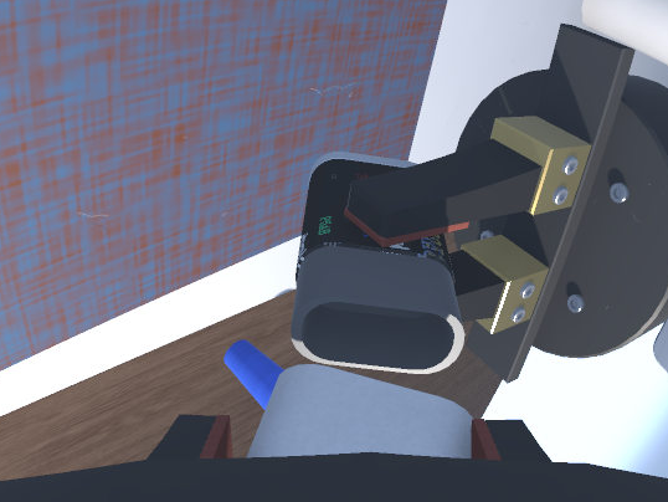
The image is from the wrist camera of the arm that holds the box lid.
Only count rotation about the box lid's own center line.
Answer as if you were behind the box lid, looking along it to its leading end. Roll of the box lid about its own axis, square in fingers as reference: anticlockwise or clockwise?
Clockwise
